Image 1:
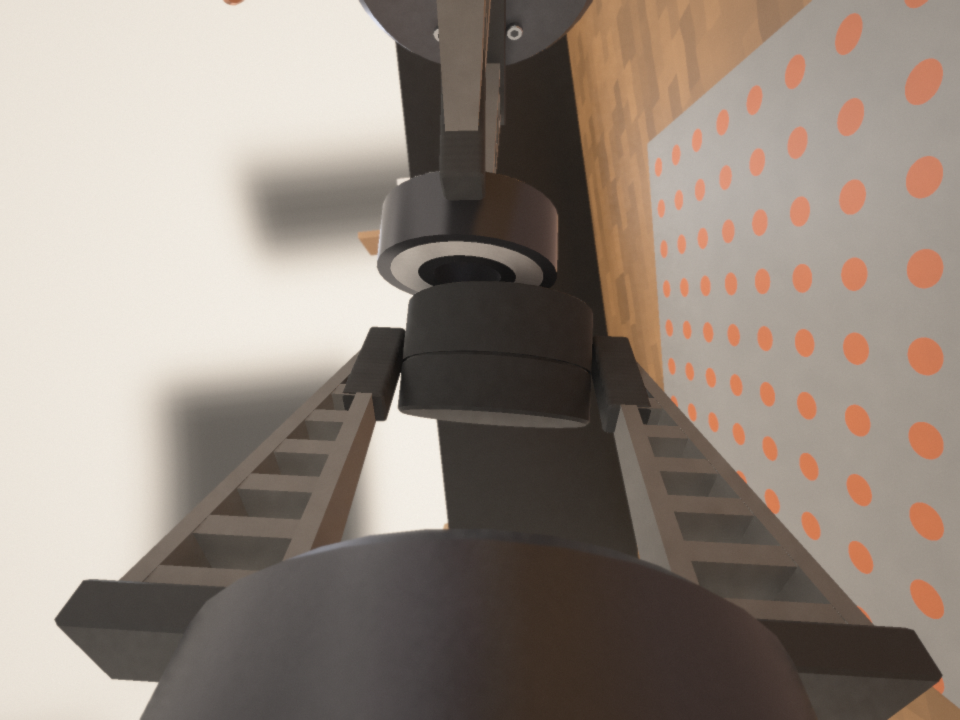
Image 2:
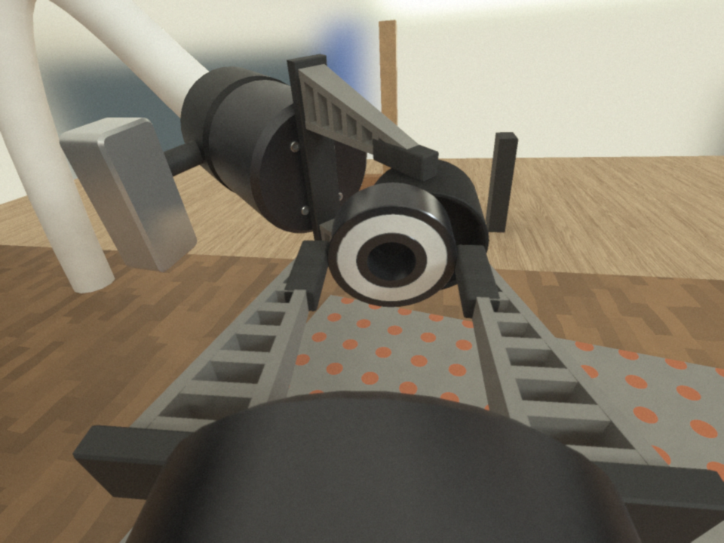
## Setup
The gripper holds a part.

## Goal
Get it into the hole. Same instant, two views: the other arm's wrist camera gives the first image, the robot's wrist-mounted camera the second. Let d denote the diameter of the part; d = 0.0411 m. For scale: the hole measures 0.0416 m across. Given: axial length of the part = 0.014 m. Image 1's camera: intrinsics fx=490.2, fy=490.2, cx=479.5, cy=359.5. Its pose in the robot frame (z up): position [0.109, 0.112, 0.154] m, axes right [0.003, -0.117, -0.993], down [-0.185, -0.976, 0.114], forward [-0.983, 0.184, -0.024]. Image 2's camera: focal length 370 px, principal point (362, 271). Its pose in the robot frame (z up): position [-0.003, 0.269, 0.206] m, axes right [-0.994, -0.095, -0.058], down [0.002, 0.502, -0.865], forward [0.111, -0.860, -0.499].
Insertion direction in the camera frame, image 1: [-0.07, 0.98, -0.19]
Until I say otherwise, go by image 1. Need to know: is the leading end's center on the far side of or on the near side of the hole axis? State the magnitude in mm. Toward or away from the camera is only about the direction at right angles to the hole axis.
11.8 mm to the near side
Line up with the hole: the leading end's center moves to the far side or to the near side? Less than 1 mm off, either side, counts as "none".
Far side
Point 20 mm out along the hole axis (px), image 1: (504, 238)
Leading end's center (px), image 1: (467, 276)
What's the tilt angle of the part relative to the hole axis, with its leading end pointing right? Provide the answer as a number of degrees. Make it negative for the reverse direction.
1.2
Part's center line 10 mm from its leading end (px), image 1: (469, 236)
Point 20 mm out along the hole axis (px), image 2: (426, 285)
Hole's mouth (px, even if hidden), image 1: (499, 312)
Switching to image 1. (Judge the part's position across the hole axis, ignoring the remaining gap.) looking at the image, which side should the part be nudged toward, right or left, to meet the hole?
right
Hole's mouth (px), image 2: (424, 248)
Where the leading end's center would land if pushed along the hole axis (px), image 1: (465, 295)
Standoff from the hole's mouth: 4.5 mm
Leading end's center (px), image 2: (390, 237)
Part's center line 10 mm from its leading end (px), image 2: (391, 254)
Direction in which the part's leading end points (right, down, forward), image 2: [0.05, -0.64, 0.77]
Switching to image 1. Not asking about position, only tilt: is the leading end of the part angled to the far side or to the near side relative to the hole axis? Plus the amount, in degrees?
2.0° to the near side
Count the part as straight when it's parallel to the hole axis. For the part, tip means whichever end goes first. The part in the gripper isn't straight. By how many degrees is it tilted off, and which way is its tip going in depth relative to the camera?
2.0°, tip toward the camera
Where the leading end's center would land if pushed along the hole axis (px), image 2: (391, 229)
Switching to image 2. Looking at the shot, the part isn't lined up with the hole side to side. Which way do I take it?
Right
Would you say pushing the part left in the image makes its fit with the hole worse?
Yes
